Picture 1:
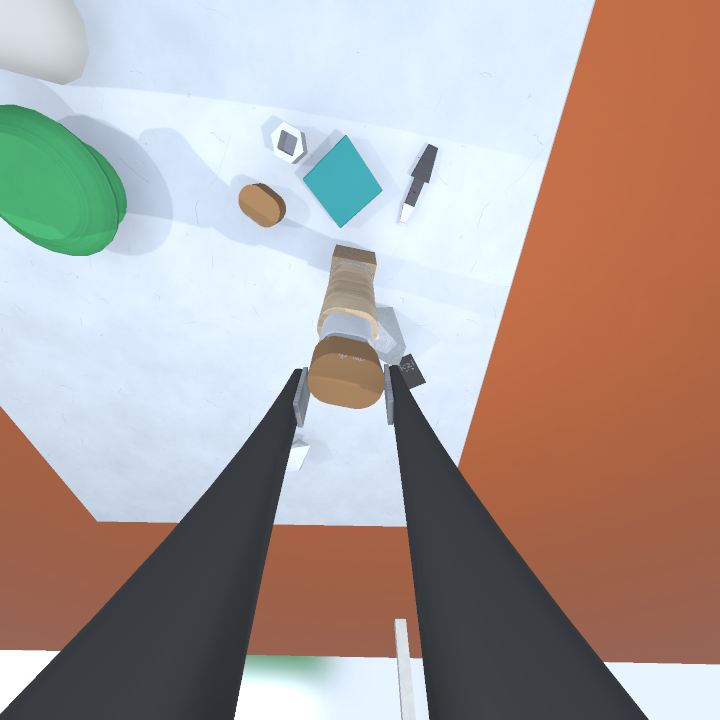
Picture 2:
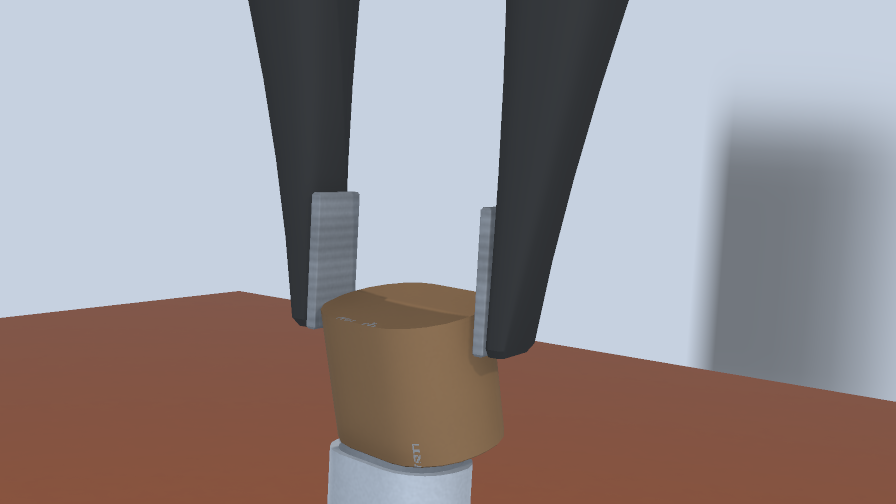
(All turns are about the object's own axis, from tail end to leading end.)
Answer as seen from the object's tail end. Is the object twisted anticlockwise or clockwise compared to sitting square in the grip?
clockwise
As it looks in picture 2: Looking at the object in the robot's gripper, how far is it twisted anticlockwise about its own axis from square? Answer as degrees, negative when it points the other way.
-17
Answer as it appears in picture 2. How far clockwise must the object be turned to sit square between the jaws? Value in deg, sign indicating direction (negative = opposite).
-17
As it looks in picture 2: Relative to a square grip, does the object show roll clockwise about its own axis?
yes
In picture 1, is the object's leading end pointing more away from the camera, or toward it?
away
